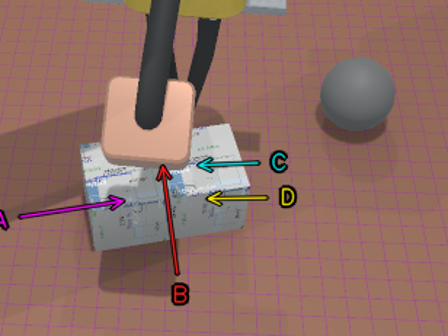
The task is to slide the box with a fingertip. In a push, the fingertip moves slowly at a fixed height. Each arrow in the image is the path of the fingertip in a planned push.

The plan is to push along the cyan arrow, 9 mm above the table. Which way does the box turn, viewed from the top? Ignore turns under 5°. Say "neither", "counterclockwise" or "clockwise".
counterclockwise
